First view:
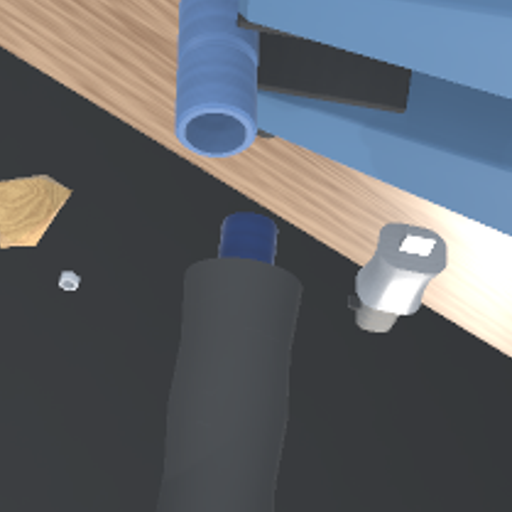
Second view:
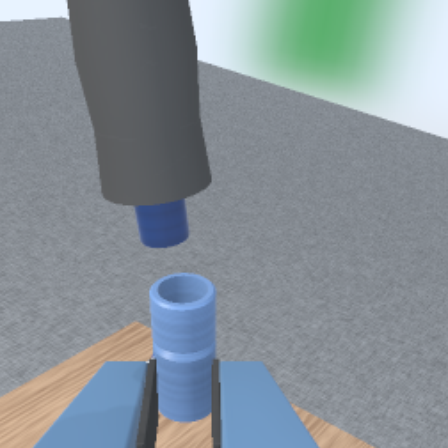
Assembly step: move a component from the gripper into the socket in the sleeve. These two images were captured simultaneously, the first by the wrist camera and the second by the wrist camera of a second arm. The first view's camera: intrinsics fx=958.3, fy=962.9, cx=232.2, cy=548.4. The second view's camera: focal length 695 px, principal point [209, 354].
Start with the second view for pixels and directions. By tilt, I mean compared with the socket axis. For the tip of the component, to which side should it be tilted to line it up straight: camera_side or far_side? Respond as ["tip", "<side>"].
["tip", "far_side"]

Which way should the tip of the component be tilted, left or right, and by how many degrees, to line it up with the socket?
Left, 6 degrees

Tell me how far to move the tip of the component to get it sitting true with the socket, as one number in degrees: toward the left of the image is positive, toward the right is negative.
6°

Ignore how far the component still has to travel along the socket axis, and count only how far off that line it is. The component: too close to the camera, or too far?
Too close

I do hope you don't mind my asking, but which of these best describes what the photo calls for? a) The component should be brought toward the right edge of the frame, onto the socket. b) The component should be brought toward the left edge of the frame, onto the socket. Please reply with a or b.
a

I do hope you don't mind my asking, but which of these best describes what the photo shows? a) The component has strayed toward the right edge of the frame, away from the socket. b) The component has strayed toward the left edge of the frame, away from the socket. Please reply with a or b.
b
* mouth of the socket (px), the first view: [215, 133]
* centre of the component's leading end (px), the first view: [250, 225]
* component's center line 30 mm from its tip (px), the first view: [220, 471]
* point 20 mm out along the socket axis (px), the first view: [211, 285]
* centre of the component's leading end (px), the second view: [165, 238]
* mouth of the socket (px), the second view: [182, 289]
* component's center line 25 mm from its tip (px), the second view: [133, 33]
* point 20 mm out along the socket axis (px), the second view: [179, 159]
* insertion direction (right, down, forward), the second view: [0.00, 0.79, 0.62]
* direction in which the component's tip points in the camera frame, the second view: [0.11, 0.84, 0.54]
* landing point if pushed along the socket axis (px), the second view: [168, 306]
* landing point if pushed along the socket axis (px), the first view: [251, 145]

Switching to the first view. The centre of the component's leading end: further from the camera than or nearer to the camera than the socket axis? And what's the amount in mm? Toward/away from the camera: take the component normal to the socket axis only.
further, 2 mm

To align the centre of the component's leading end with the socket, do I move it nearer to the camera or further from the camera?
nearer
